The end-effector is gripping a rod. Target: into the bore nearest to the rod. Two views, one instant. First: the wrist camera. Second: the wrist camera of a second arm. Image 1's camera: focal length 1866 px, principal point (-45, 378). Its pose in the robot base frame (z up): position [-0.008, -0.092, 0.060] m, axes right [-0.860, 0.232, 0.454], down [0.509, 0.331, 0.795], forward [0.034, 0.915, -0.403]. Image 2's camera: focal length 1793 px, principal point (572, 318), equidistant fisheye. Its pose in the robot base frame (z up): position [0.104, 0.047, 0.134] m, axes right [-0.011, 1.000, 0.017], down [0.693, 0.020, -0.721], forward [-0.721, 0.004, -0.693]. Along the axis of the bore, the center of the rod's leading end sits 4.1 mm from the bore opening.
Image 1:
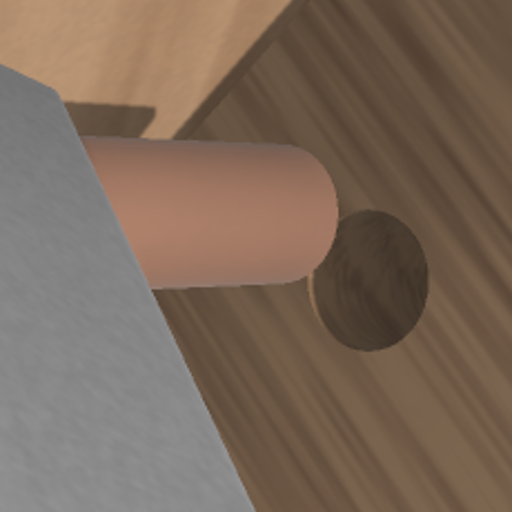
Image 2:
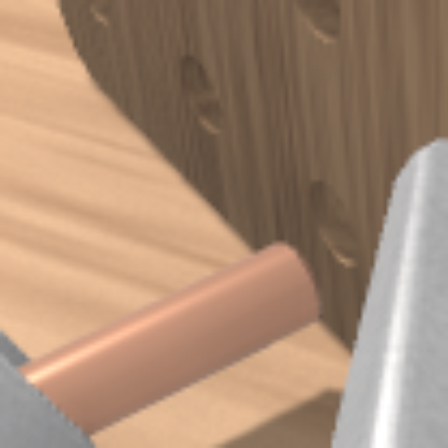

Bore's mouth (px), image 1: (366, 280)
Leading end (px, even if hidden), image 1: (286, 214)
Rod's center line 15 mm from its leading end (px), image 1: (135, 214)
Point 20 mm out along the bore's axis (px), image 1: (170, 289)
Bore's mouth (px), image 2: (333, 223)
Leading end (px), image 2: (302, 280)
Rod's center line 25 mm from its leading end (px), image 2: (83, 387)
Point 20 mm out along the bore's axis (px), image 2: (158, 307)
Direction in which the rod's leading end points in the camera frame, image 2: [0.79, -0.42, 0.46]
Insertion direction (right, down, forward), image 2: [0.79, -0.42, 0.46]
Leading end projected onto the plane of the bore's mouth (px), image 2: (336, 263)
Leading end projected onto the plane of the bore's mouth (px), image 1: (323, 214)
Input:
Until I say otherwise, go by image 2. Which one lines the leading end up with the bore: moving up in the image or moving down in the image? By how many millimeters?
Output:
Up, 3.8 mm
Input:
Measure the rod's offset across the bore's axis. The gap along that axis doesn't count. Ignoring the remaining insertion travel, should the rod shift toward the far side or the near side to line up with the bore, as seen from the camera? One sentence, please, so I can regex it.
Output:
It should shift toward the near side.
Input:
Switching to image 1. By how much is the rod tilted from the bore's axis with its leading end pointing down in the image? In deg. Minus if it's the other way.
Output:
0.0
